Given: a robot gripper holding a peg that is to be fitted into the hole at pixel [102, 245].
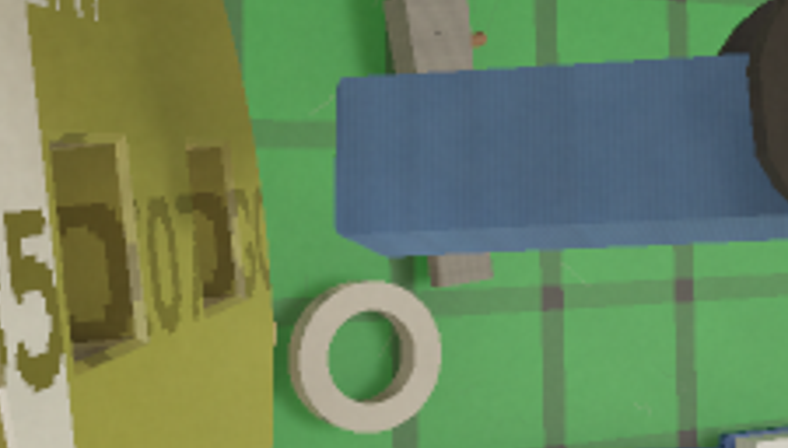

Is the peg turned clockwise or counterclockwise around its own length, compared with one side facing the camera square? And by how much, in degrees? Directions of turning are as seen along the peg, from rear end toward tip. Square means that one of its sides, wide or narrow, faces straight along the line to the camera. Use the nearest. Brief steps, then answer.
Across its tip, its midline runs from [356, 239] to [358, 105]
Square to the camera, that would run from [361, 240] to [353, 103]
So it's rolled about 12° clockwise
So: clockwise, 12 deg
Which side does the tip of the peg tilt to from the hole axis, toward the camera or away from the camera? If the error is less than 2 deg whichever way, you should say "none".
away
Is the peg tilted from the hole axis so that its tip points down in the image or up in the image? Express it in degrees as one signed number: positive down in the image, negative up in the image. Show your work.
Tip at [357, 171]
20 mm back along its center line: [725, 152]
If it were straight, that would be at [722, 134]
The difference has a component of 18.7 px down in the image
At about 18.62 px/mm, that's 18.7 / 18.62 = 1.0 mm
Its rear end leans asin(1.0 / 20) = 3° that way, so its tip points up in the image
So: -3
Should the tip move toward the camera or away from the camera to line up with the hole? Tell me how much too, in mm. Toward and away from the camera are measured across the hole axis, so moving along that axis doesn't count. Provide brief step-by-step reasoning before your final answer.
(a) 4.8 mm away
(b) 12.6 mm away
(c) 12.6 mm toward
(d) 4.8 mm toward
Tip at [357, 171], hole at [102, 245]
Gap along the axis ≈ 9.9 mm
Pushed straight in, it lands at [175, 189]
Its miss has a component of 77.5 px away from the camera
Scale that way ≈ 6.17 px/mm
Offset = 77.5 / 6.17 = 12.6 mm
So: c
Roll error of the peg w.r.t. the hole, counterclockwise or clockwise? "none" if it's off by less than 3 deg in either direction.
clockwise
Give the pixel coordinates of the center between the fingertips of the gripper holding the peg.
[733, 116]
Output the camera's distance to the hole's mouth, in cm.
6.8 cm
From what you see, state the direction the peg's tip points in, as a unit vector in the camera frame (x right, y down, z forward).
[-0.99, 0.05, 0.12]
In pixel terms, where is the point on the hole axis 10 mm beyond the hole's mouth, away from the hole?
[323, 223]
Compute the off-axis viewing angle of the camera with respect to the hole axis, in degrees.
72 deg
